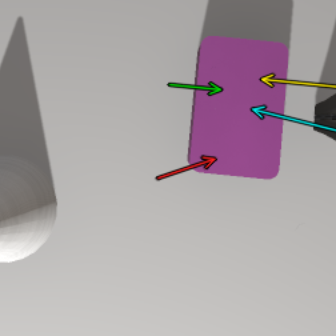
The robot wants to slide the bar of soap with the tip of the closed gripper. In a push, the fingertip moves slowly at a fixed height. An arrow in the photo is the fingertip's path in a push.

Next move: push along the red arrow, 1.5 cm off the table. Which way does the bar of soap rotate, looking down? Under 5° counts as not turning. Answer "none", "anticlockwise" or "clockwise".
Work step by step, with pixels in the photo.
The push goes from (157, 178) to (214, 159).
In the photo, it goes mostly right.
The center of mass is at (236, 107).
The push's line passes below the center of mass.
Pushing right, below the center of mass, turns it counterclockwise.
Answer: anticlockwise
